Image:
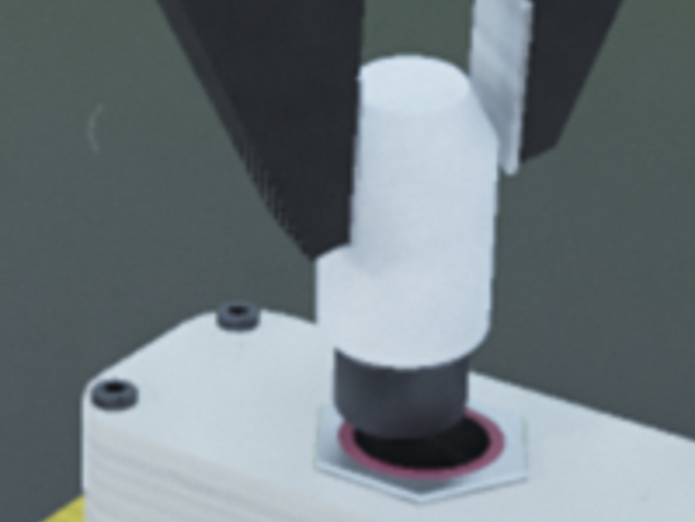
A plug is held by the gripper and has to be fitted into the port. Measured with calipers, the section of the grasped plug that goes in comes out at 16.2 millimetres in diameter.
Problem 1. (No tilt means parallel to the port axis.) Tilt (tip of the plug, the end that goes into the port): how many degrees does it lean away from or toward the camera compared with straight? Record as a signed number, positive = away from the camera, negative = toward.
8.1°

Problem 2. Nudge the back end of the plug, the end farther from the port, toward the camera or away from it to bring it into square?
Away from it

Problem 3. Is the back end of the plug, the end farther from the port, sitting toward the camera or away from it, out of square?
Toward the camera

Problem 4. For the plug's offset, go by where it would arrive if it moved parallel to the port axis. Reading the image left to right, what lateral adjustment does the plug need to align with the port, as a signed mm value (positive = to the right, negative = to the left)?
+2.7 mm

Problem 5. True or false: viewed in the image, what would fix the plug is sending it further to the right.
True

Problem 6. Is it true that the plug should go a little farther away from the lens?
No

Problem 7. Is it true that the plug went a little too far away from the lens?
Yes
